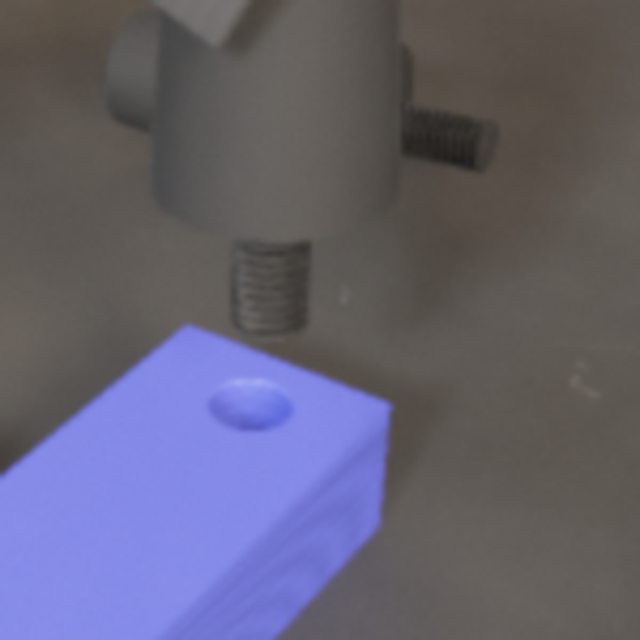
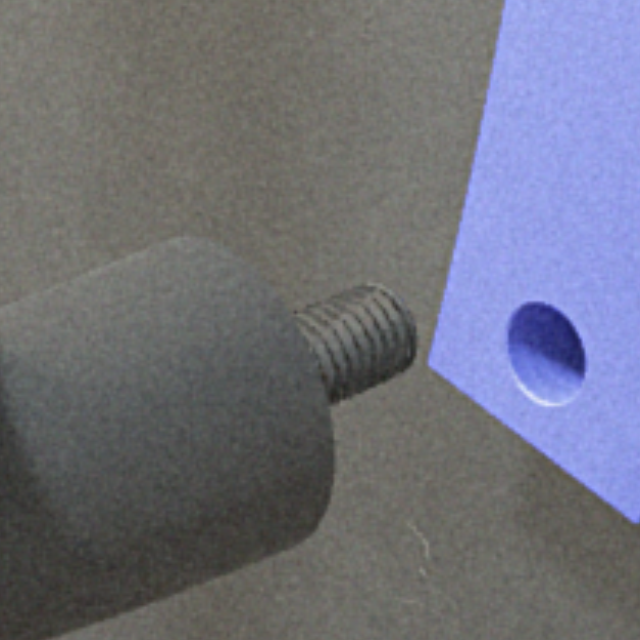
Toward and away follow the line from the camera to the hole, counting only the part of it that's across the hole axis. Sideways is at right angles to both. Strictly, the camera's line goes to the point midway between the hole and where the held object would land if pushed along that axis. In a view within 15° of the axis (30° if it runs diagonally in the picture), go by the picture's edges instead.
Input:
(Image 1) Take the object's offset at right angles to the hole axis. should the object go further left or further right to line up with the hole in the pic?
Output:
further left
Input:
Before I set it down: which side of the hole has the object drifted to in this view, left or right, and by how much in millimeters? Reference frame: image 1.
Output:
Right, 2.1 millimeters
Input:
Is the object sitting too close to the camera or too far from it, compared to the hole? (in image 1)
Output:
Too close
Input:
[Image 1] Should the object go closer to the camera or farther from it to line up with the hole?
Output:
Farther
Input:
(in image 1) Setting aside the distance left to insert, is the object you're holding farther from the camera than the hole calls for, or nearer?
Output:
Nearer
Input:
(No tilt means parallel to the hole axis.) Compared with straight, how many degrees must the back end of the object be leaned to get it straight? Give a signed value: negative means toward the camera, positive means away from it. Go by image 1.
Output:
-2°
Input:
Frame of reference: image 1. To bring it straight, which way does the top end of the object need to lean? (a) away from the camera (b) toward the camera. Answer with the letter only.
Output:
b
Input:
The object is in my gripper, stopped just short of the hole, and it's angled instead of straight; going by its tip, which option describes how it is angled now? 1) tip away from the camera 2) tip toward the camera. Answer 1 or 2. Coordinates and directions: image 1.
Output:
2
